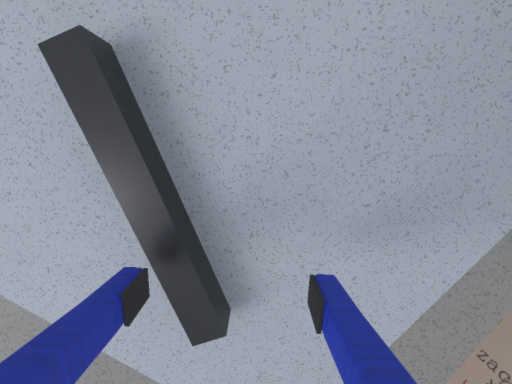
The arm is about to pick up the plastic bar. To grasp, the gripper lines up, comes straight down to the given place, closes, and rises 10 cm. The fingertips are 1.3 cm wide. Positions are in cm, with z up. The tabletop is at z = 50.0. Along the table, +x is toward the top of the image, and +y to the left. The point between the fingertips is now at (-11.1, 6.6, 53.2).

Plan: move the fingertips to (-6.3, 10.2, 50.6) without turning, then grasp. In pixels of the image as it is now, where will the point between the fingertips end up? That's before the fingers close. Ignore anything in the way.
(155, 160)

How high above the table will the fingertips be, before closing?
0.6 cm

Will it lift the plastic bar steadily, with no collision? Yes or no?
Yes

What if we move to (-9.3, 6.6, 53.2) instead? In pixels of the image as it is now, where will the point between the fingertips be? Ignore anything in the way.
(227, 243)

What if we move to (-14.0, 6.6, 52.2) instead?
(232, 328)

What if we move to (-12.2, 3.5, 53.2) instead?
(304, 310)
